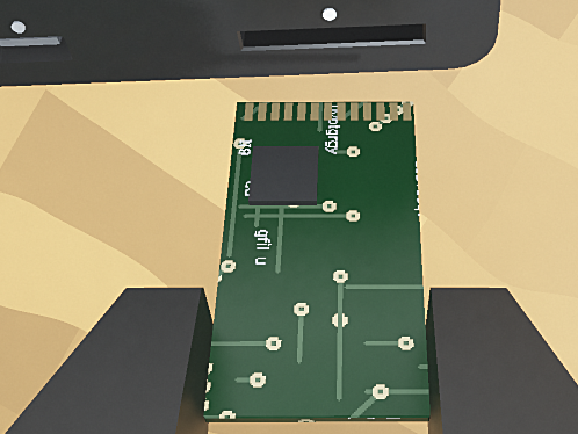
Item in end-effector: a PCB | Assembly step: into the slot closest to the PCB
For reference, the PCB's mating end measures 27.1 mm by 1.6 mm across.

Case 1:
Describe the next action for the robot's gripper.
Turn the PCB 3.0 degrees anticlockwise, as seen from its rear end. Shift the PCB 0.7 mm to the right and 4.2 mm nearer to the camera. Then push it straight in.
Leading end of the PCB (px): (325, 104)
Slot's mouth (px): (331, 37)
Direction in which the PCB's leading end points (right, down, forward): [0.00, -0.82, 0.58]
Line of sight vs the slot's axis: 41.5 degrees
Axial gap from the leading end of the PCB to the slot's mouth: 10.5 mm
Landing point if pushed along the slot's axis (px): (326, 57)
